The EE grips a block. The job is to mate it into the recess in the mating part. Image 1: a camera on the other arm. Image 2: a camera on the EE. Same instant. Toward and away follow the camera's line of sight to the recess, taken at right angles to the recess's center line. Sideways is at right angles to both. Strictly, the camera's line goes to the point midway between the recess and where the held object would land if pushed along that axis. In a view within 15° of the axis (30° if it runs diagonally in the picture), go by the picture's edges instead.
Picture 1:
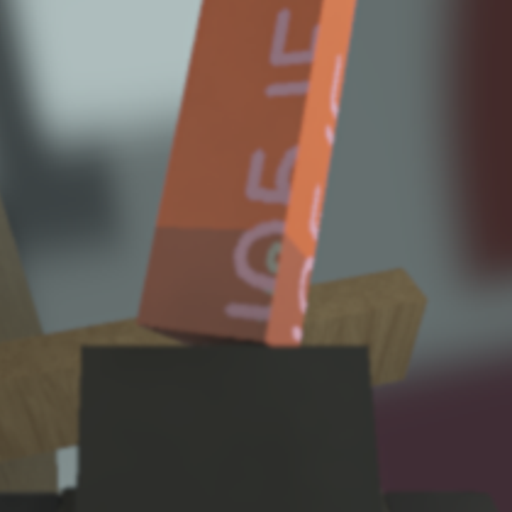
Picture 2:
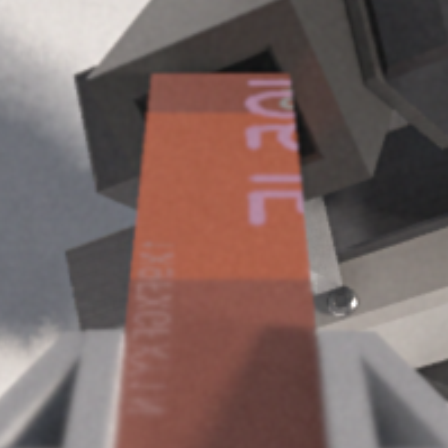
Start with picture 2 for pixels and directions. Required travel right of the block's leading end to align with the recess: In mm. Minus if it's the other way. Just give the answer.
1.0
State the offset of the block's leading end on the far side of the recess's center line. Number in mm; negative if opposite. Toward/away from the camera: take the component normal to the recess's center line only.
-1.3
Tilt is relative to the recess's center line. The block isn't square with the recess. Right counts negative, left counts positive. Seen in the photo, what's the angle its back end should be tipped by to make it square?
11°
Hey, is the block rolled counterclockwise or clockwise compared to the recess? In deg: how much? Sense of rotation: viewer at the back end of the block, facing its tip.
26° clockwise
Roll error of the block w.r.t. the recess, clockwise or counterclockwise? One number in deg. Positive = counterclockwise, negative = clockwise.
-26
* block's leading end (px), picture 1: (218, 342)
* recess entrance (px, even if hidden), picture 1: (215, 364)
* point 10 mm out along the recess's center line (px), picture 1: (213, 275)
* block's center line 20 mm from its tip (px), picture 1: (249, 173)
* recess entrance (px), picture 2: (228, 128)
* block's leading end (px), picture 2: (220, 124)
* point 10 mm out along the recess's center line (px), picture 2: (208, 164)
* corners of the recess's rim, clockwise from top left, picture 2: (141, 102), (266, 51), (315, 155), (191, 200)
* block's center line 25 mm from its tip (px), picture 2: (220, 226)
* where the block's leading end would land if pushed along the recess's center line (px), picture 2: (225, 115)
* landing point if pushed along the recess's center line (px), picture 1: (218, 366)
